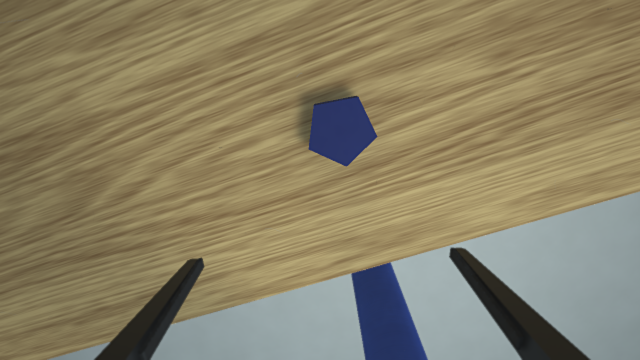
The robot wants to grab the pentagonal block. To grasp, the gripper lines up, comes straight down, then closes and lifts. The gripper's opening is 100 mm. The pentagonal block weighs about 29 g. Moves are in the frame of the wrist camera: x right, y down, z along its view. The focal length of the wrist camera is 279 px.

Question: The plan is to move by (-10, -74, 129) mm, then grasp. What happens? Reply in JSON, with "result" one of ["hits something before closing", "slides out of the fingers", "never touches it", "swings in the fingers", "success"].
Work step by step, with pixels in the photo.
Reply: Open fingertips: (253, 133) and (368, 128)
Their height above the table: 5 mm
Way in: a finger hits the pentagonal block at (370, 132).
Answer: {"result": "hits something before closing"}
